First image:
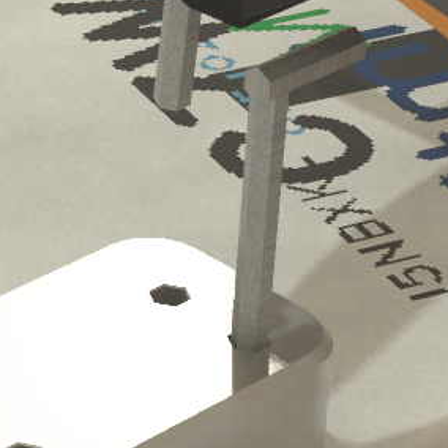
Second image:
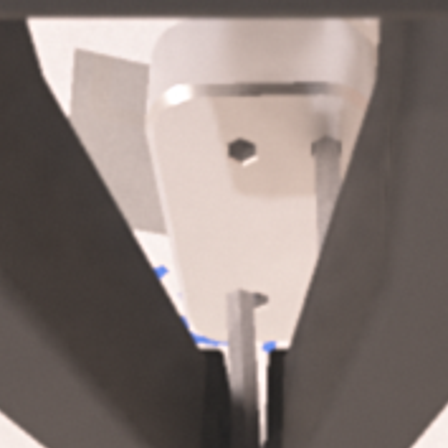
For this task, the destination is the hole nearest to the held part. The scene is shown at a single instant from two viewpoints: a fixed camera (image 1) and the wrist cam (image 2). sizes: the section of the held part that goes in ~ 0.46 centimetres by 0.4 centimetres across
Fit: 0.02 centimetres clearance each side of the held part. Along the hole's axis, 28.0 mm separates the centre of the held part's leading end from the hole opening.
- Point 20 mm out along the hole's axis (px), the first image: [178, 156]
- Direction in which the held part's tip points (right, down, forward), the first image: [-0.07, 0.85, 0.53]
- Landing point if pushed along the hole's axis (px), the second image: [241, 159]
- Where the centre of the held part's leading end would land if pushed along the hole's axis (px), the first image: [159, 299]
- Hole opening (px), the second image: [241, 151]
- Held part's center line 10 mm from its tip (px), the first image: [180, 29]
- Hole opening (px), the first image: [169, 295]
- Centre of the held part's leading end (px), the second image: [239, 297]
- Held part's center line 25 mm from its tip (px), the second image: [247, 442]
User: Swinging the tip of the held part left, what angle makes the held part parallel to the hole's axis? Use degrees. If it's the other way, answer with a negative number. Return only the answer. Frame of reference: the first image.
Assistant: -2.8
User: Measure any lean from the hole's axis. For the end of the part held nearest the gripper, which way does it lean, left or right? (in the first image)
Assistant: right
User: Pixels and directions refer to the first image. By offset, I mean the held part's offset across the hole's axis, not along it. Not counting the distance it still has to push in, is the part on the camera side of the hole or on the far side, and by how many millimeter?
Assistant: On the camera side, 1.2 mm.
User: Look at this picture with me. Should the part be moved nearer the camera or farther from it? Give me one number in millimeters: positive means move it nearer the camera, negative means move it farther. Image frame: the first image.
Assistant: -1.2 mm
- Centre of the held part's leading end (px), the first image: [171, 102]
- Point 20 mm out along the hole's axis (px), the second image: [240, 247]
